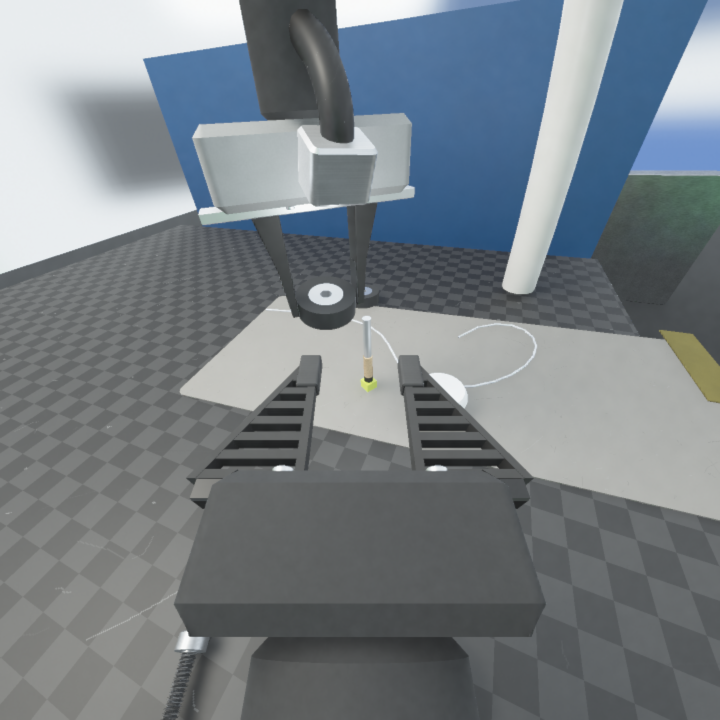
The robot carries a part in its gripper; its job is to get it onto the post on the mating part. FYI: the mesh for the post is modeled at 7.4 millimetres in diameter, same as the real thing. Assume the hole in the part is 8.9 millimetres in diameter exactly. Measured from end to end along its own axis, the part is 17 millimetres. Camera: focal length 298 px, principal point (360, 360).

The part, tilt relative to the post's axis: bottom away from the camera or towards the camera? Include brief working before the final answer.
Bottom at (327, 310)
10 mm back along its center line: (326, 300)
If it were straight, that would be at (325, 299)
The difference has a component of 1.2 px towards the camera
At about 0.62 px/mm, that's 1.2 / 0.62 = 1.9 mm
Its rear end leans asin(1.9 / 10) = 11° that way, so its bottom points away from the camera
So: Away
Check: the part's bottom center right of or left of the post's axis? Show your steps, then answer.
Bottom at (327, 310), post at (366, 318)
Gap along the axis ≈ 14.7 mm
Pushed straight on, it lands at (329, 326)
Its miss has a component of 37.9 px left
Scale that way ≈ 1.2 px/mm
Offset = 37.9 / 1.2 = 31.6 mm
So: Left
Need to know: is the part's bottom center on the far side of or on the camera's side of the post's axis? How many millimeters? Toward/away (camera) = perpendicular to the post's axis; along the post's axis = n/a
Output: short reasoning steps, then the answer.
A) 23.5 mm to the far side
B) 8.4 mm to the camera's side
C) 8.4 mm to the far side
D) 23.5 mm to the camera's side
Bottom at (327, 310), post at (366, 318)
Gap along the axis ≈ 14.7 mm
Pushed straight on, it lands at (329, 326)
Its miss has a component of 5.4 px towards the camera
Scale that way ≈ 0.64 px/mm
Offset = 5.4 / 0.64 = 8.4 mm
So: B
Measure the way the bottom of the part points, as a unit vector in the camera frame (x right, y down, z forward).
[-0.03, 0.64, 0.77]
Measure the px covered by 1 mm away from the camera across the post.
0.6
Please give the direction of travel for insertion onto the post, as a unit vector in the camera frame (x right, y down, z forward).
[0.04, 0.77, 0.64]
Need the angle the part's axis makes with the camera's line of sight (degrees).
49°
